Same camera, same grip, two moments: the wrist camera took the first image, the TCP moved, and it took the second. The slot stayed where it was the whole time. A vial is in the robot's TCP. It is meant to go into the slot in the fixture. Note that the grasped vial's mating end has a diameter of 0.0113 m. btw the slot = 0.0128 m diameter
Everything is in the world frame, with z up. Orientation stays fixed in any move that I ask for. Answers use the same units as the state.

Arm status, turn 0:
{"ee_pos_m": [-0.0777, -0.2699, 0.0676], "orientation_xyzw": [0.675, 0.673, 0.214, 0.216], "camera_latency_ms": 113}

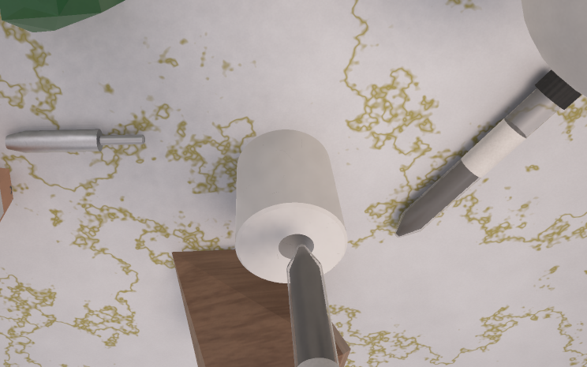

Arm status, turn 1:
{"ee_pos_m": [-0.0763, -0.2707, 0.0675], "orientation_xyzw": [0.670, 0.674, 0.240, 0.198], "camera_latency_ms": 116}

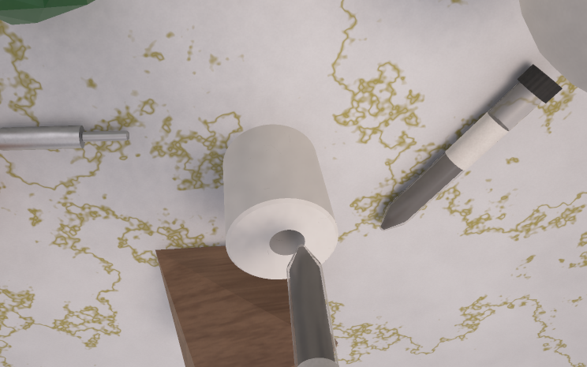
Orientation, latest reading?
[0.670, 0.674, 0.240, 0.198]
